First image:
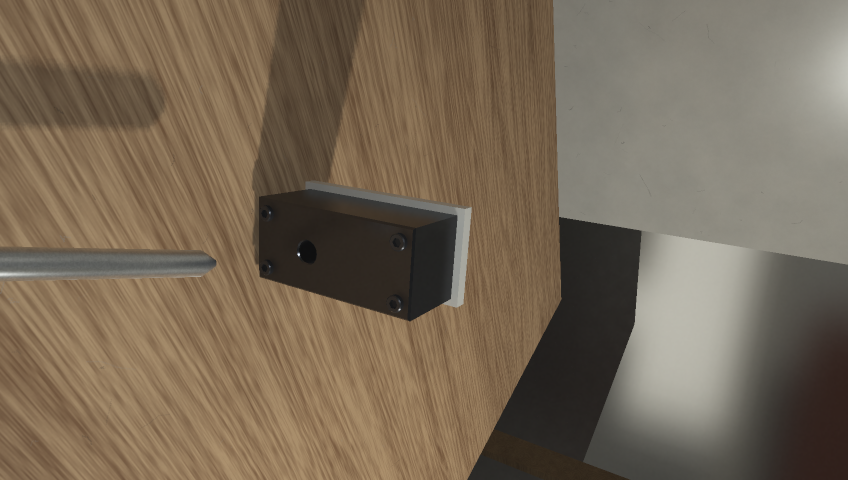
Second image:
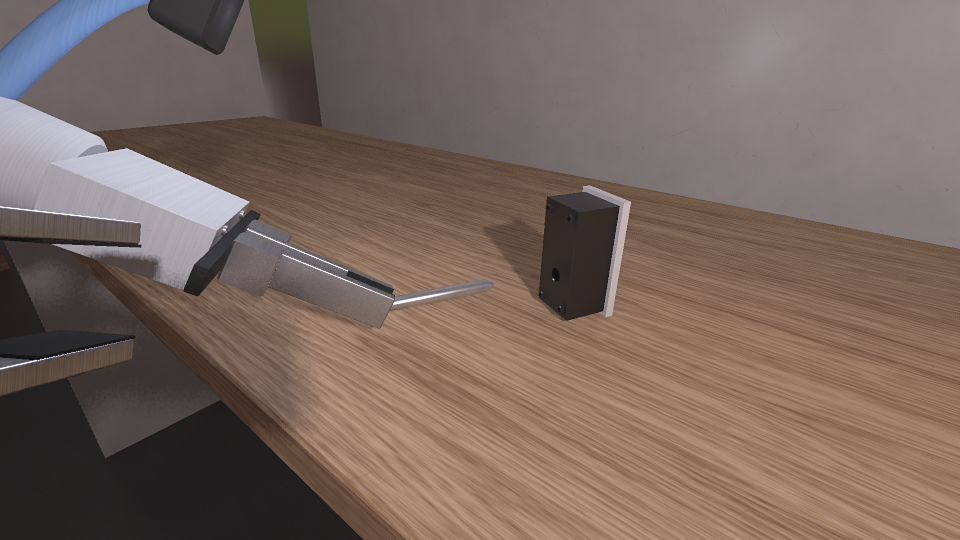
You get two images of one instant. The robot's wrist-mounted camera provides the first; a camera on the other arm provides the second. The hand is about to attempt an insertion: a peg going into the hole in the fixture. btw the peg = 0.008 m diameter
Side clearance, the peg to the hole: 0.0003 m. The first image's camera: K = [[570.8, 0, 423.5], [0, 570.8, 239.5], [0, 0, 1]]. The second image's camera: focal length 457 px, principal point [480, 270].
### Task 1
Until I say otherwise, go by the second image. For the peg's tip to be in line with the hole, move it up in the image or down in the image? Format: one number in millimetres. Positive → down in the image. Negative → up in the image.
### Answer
2.3
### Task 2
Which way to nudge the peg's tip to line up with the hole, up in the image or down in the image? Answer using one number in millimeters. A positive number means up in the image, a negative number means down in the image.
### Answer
-2.3
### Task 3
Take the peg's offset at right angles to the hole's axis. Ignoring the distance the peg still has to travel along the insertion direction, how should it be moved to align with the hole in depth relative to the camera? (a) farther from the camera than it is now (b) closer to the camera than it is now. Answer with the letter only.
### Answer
b
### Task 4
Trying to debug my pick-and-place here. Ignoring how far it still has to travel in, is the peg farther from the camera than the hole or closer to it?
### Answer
Farther
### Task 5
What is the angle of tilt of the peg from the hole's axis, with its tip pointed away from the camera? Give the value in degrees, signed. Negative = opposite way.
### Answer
-13
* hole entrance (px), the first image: [306, 252]
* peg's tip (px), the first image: [213, 263]
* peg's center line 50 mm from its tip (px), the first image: [26, 263]
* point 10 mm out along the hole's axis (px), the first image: [287, 257]
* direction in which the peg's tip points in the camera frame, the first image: [0.57, 0.03, 0.82]
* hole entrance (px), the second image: [555, 274]
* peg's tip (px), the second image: [493, 284]
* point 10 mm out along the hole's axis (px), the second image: [541, 277]
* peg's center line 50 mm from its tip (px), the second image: [410, 300]
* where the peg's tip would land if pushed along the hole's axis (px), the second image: [551, 272]
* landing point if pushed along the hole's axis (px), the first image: [306, 239]
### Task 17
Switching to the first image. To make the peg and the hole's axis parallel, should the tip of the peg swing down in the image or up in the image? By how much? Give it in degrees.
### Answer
up, 12 degrees
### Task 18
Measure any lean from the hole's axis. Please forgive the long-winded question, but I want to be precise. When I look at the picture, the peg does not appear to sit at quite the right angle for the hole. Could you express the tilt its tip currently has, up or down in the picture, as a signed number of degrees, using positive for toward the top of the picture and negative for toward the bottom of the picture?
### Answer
-12°
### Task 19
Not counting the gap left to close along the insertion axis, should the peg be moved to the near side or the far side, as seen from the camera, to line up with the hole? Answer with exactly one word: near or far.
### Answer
far
